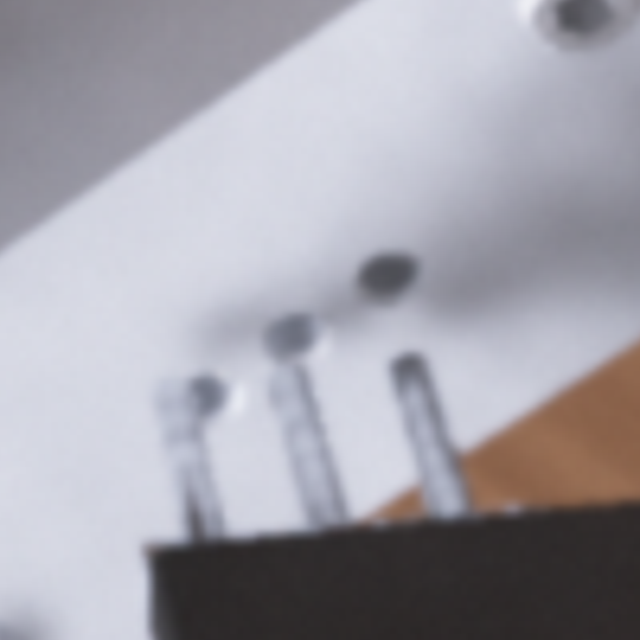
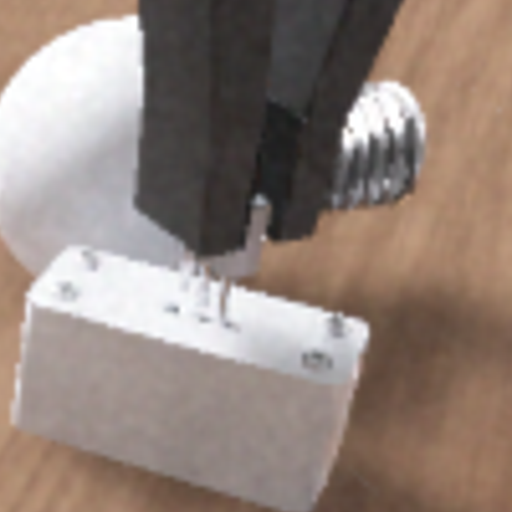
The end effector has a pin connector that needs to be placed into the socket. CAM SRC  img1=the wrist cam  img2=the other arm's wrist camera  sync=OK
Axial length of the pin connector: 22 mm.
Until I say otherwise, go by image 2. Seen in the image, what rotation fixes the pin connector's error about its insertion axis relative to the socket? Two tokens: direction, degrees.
anticlockwise 38.1
